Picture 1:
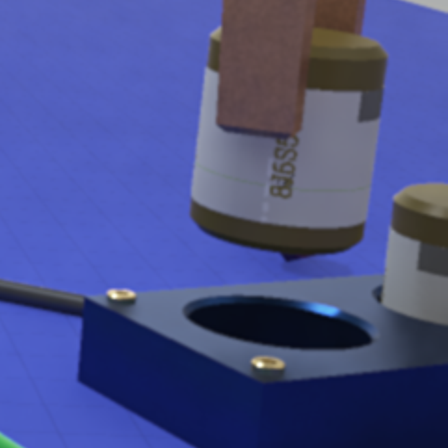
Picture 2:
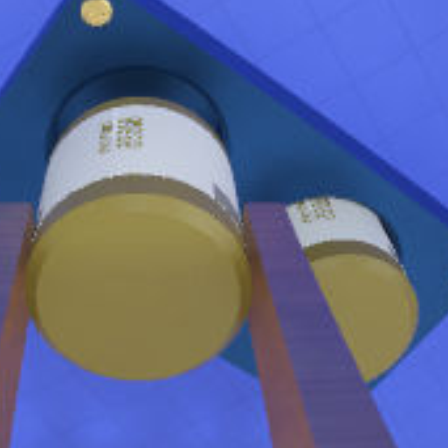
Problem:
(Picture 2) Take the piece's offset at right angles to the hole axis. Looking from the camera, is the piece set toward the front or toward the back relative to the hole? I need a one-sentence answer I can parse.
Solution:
It is set toward the front.
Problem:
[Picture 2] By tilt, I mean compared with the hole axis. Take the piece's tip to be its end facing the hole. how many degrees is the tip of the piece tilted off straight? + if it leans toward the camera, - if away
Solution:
+2°
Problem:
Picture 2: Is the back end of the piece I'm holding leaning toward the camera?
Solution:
No.
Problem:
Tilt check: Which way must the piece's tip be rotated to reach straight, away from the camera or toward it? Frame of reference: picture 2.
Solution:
The tip must be rotated 2° away from the camera.
